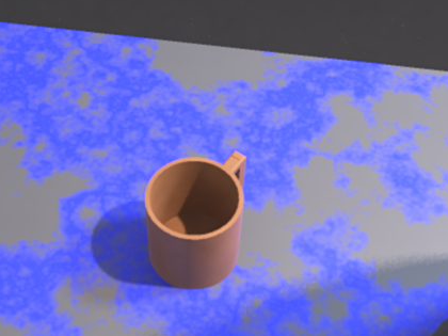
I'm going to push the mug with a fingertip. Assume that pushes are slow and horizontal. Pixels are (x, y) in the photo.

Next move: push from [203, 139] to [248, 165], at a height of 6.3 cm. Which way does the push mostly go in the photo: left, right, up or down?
right

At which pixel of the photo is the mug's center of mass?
[198, 223]

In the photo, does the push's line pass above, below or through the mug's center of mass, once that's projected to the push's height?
Above it

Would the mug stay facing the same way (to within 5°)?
No
